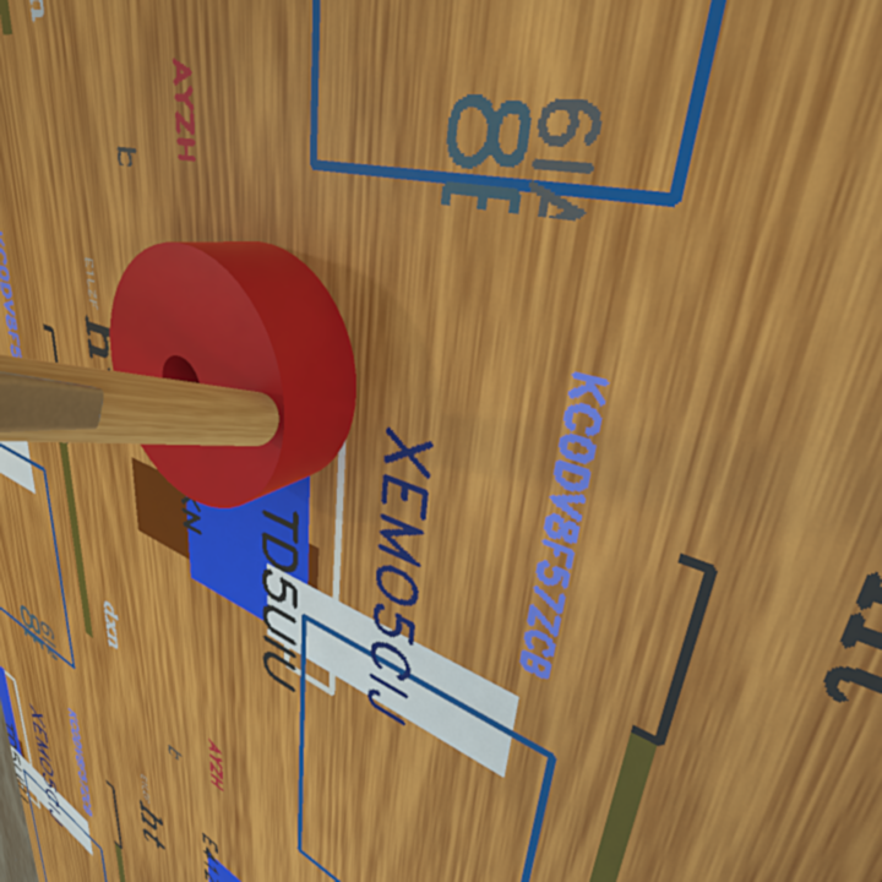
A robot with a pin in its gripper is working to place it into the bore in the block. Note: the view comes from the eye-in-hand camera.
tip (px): (255, 419)
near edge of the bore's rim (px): (198, 380)
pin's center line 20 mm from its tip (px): (179, 412)
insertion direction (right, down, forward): [0.54, -0.26, 0.80]
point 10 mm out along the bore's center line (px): (138, 395)
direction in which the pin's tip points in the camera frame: [0.34, 0.02, 0.94]
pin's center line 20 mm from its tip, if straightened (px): (163, 446)
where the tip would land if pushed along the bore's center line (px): (263, 416)

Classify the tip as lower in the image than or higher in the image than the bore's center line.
lower

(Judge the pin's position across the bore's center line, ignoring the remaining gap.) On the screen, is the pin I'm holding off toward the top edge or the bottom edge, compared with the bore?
bottom

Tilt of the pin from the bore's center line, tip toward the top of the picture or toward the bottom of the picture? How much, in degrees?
14 degrees down

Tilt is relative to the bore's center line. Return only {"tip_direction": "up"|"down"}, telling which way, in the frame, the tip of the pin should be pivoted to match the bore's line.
{"tip_direction": "up"}

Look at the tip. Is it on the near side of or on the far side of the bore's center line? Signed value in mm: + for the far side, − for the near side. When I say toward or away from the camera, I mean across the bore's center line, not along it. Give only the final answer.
-23

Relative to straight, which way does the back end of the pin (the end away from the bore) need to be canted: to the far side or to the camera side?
Far side

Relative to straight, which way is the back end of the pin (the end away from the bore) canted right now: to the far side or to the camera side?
Camera side
